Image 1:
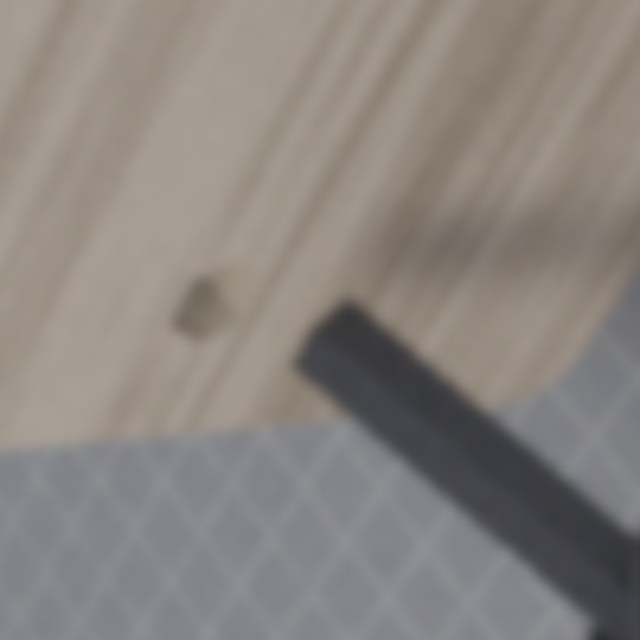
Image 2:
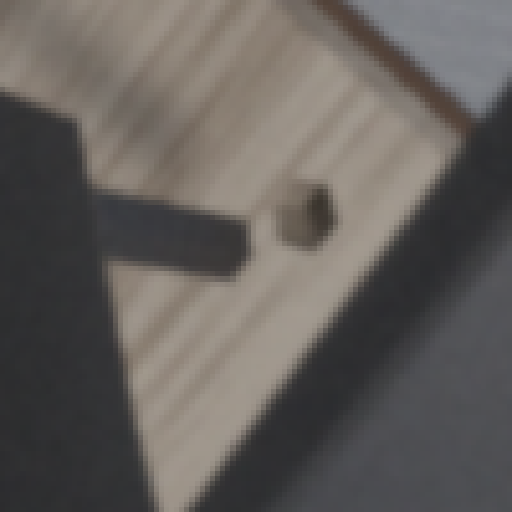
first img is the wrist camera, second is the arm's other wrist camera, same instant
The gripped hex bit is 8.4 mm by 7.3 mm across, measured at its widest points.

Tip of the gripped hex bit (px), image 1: (323, 333)
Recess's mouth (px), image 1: (217, 301)
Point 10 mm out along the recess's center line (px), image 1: (285, 385)
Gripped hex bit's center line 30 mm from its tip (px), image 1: (610, 575)
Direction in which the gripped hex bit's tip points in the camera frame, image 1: [-0.76, -0.64, 0.08]
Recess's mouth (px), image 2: (304, 215)
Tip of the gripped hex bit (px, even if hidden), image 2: (229, 248)
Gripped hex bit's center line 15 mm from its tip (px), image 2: (136, 230)
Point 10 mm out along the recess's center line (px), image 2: (264, 219)
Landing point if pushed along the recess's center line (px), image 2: (269, 242)
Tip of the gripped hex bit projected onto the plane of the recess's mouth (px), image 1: (255, 251)
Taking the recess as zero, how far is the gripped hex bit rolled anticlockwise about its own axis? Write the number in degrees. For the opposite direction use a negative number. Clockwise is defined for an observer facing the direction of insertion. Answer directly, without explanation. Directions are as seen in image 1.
1
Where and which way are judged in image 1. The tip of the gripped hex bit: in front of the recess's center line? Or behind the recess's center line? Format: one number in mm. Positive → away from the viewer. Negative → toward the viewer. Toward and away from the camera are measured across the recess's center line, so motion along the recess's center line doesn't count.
-2.3
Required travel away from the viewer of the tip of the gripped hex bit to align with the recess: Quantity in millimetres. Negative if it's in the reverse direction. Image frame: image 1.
2.3
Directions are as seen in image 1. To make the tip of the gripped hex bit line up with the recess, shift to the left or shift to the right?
Left
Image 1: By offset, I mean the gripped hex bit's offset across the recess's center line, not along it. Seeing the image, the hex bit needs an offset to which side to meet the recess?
The left
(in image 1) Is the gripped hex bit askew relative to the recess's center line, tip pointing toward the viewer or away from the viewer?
Toward
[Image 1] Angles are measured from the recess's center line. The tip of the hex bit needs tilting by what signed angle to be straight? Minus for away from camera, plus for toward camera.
-13°
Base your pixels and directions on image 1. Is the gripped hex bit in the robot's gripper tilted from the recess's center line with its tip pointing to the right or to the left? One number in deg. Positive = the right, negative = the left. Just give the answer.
-10
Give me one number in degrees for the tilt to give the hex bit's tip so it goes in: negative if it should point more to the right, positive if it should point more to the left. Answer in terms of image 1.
-10°
